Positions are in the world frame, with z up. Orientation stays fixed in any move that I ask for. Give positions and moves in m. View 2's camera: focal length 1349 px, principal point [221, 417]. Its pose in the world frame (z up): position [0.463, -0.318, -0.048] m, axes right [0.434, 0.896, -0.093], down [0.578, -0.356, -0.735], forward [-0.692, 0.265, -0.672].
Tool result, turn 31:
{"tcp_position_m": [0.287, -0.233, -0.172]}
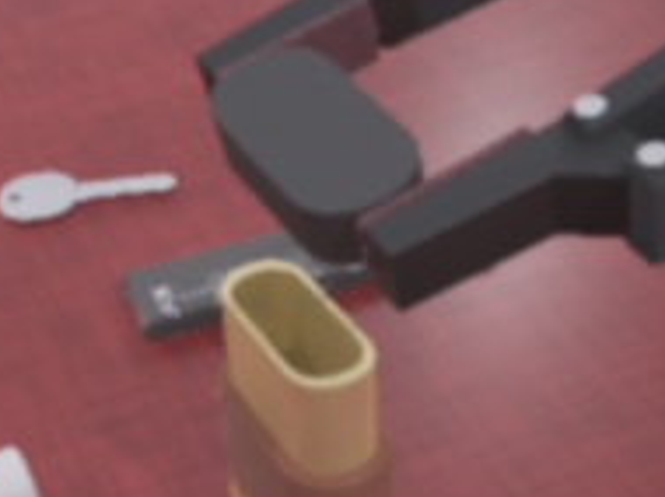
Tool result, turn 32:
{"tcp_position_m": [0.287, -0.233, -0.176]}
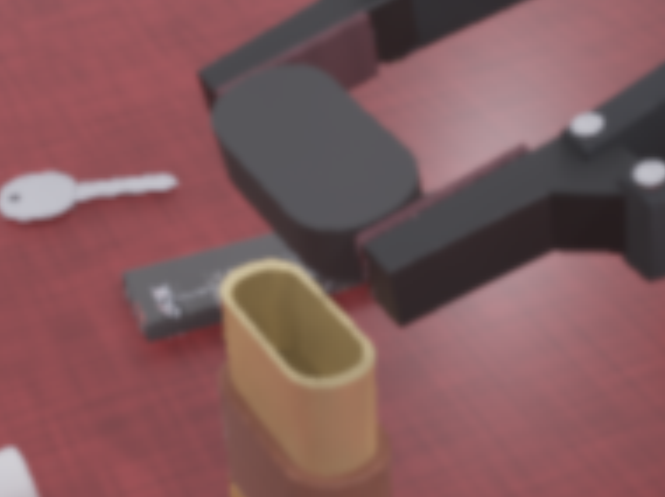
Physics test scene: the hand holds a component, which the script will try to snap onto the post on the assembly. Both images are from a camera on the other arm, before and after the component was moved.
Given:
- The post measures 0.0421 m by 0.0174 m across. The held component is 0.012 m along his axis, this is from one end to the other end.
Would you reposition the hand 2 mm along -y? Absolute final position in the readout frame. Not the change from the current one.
[0.287, -0.235, -0.176]

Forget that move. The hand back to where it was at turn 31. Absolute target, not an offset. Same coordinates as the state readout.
[0.287, -0.233, -0.172]

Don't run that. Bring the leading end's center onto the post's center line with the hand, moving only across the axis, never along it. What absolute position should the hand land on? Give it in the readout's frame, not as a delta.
[0.279, -0.236, -0.176]
